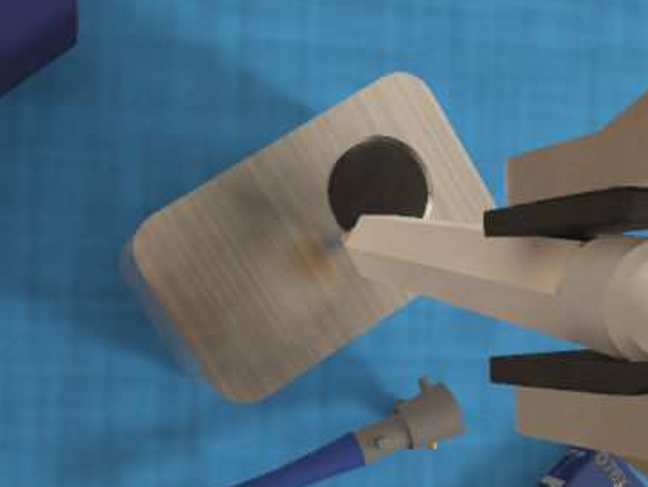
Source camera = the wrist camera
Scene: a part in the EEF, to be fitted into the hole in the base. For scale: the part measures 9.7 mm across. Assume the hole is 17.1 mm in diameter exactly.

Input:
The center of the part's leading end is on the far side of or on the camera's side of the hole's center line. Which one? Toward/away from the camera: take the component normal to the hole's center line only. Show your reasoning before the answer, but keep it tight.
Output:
Leading end at [344, 238], hole at [380, 192]
Gap along the axis ≈ 1.5 mm
Pushed straight in, it lands at [341, 239]
Its miss has a component of 51.4 px towards the camera
Scale that way ≈ 5.94 px/mm
Offset = 51.4 / 5.94 = 8.7 mm
Answer: camera's side
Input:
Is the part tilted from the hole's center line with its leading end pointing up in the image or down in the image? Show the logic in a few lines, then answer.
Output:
Leading end at [344, 238]
50 mm back along its center line: [469, 264]
If it were straight, that would be at [469, 204]
The difference has a component of 56.8 px down in the image
At about 9.19 px/mm, that's 56.8 / 9.19 = 6.2 mm
Its tail end leans asin(6.2 / 50) = 7° that way, so its leading end points up in the image
Answer: up
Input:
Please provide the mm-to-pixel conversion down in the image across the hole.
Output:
6.2
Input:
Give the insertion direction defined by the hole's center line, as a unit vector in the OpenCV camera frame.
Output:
[-0.26, 0.01, 0.96]
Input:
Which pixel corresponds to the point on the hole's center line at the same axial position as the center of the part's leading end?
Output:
[382, 191]
